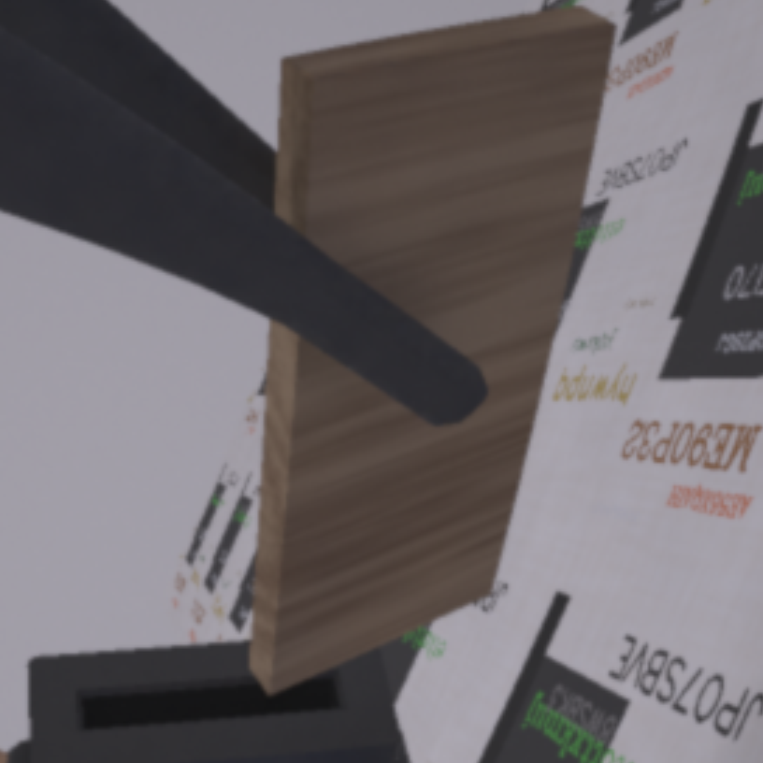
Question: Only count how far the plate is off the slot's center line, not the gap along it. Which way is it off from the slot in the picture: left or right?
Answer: Right
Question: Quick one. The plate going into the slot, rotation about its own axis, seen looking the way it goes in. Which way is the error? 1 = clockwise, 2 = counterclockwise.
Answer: 2
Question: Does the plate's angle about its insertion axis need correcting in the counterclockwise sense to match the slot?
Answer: No.
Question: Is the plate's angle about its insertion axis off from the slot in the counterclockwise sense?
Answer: Yes.
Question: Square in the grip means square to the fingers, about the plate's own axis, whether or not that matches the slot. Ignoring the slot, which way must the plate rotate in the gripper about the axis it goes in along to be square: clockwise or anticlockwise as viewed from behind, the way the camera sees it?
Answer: clockwise
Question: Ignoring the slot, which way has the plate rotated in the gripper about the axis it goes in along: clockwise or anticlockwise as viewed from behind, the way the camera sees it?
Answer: anticlockwise
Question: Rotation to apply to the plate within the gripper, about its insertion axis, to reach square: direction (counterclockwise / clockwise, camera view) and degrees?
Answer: clockwise, 23°
